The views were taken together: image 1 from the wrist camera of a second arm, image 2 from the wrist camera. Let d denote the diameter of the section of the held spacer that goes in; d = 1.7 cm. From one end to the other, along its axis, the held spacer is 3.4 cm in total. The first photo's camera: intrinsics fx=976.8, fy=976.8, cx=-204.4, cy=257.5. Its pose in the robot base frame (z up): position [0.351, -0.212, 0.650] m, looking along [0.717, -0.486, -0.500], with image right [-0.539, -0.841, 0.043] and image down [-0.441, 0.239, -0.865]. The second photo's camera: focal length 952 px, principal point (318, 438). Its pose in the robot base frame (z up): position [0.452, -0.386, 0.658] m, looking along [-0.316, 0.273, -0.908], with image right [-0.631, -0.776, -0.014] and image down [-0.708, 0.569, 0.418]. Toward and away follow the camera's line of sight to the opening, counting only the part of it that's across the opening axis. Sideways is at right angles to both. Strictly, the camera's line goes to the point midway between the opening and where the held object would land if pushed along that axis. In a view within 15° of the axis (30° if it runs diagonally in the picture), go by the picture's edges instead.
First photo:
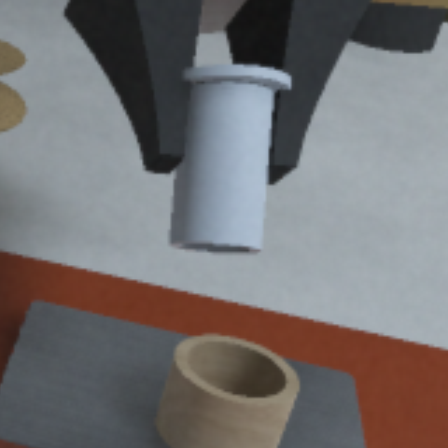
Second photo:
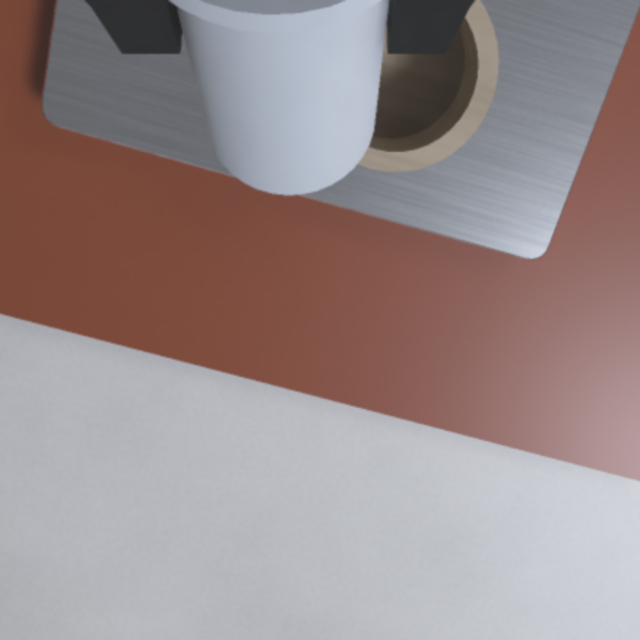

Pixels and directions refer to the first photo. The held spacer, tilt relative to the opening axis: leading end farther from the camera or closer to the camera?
closer
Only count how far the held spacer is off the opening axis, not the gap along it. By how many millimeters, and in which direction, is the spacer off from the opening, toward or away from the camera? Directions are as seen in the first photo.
7.0 mm toward the camera
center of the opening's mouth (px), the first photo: (235, 368)
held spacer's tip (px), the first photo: (214, 248)
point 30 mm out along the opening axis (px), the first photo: (276, 246)
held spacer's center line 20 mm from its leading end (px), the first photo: (222, 149)
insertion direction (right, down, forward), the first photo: [-0.04, 0.87, 0.50]
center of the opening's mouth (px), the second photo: (398, 69)
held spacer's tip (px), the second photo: (290, 114)
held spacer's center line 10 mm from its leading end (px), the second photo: (286, 58)
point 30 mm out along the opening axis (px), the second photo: (417, 90)
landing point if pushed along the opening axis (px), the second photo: (299, 89)
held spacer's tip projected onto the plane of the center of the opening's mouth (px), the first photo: (178, 368)
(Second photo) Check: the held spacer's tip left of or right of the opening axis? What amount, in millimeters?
12.6 mm left
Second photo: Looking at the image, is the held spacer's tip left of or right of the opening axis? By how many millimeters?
12.6 mm left
